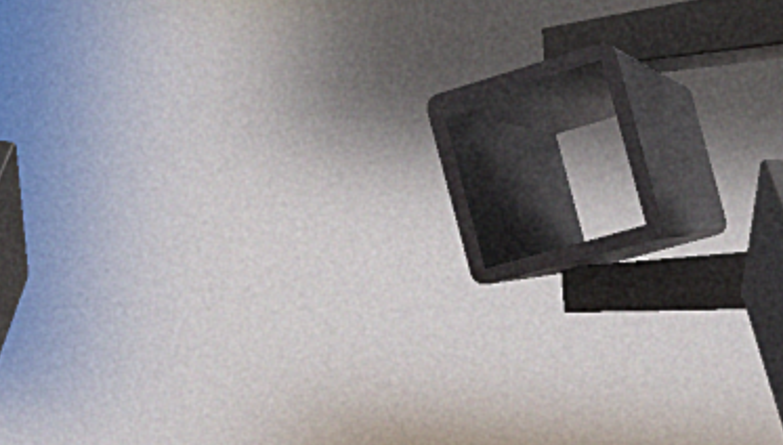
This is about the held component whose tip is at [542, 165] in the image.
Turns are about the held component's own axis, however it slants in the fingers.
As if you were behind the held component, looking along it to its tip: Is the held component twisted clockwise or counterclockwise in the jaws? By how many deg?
clockwise, 10 degrees
